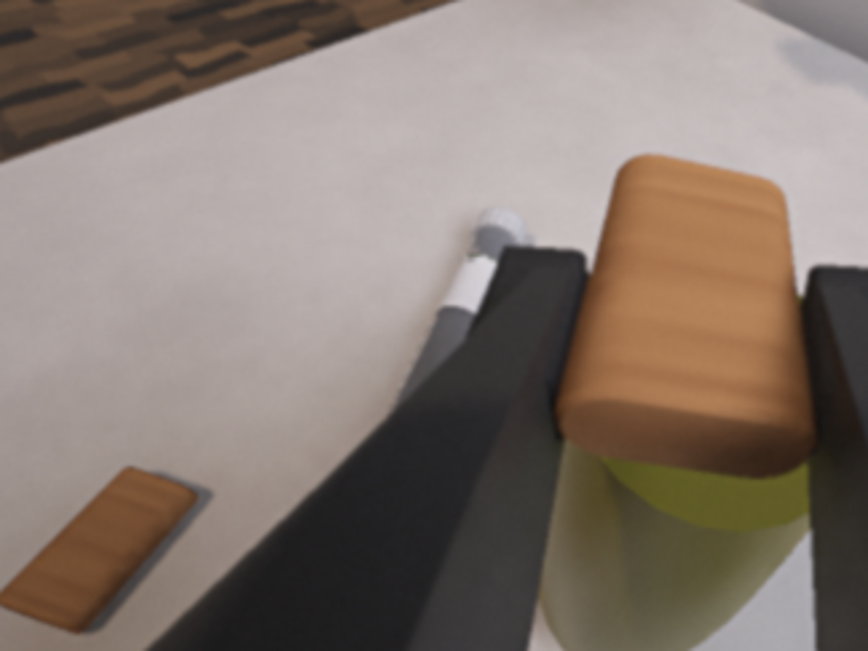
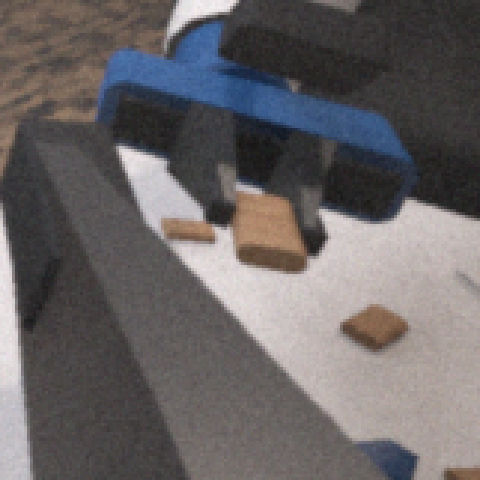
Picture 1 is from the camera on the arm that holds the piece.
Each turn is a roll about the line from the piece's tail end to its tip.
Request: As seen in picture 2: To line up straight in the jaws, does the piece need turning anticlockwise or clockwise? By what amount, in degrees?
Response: clockwise, 10.7°
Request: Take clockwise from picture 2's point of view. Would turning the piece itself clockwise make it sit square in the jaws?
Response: yes
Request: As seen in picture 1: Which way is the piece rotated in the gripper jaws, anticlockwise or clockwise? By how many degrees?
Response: clockwise, 10.7°
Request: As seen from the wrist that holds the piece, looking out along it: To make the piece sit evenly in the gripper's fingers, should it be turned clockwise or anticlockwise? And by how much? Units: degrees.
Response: anticlockwise, 10.7°
